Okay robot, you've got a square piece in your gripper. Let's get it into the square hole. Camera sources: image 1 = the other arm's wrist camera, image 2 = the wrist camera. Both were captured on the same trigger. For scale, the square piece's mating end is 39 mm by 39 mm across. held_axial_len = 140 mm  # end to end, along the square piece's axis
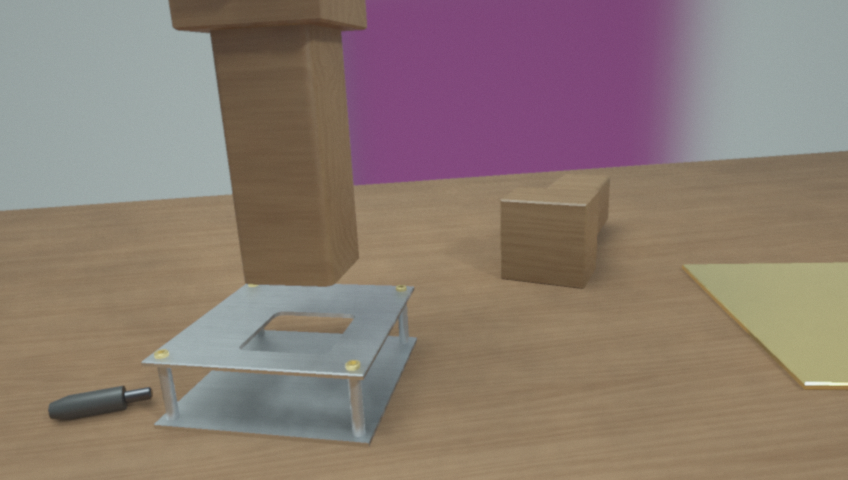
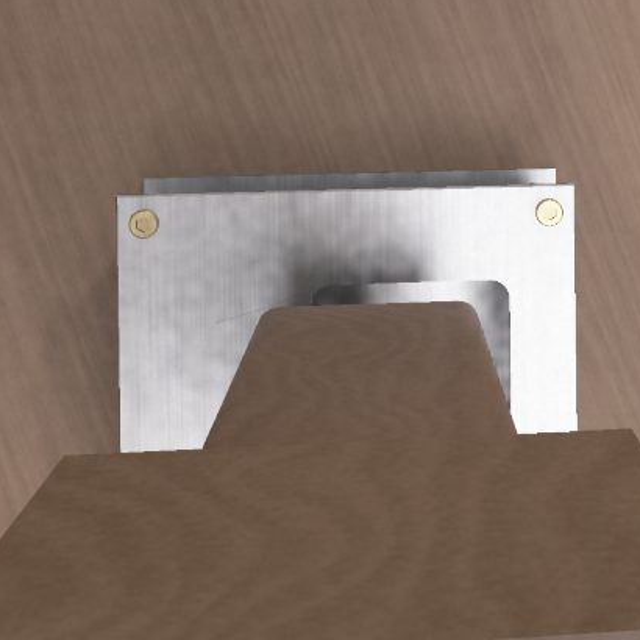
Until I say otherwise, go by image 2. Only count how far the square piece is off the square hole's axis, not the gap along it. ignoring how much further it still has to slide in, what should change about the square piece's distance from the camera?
make it farther
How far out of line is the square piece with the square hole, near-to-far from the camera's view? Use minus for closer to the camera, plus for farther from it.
-1.8 mm
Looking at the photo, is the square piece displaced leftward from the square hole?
Yes
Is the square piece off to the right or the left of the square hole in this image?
The left
